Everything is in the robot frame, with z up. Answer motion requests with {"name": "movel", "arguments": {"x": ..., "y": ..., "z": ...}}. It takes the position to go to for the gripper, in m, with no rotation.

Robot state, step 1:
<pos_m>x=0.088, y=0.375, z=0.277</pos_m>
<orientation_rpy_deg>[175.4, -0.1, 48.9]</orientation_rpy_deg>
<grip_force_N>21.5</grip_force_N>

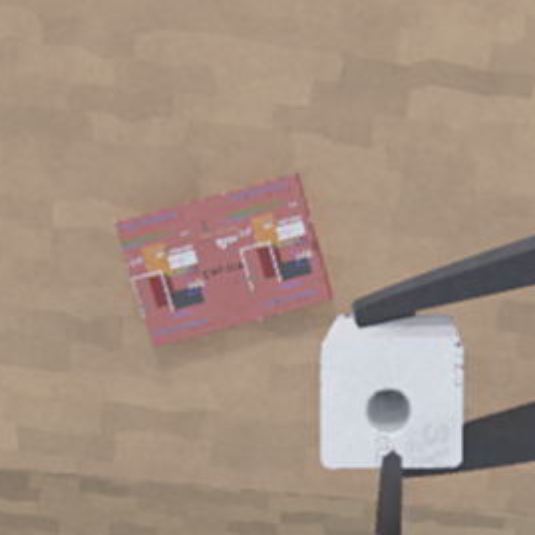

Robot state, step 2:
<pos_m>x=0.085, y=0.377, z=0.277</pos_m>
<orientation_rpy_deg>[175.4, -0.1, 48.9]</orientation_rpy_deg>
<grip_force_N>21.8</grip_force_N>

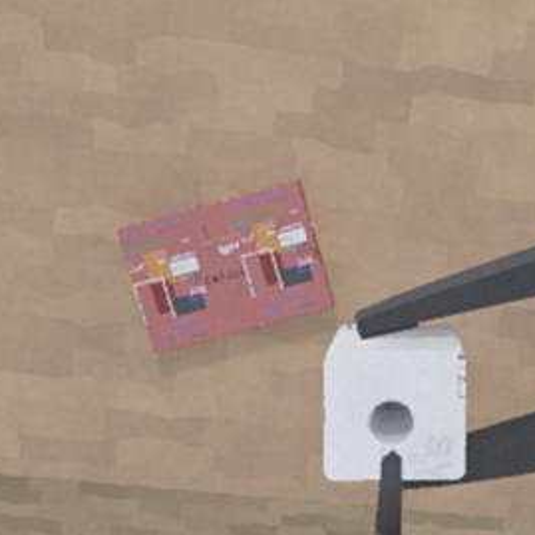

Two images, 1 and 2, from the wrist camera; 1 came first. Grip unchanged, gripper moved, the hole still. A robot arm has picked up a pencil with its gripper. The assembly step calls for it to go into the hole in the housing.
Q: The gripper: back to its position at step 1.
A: {"name": "movel", "arguments": {"x": 0.088, "y": 0.375, "z": 0.277}}
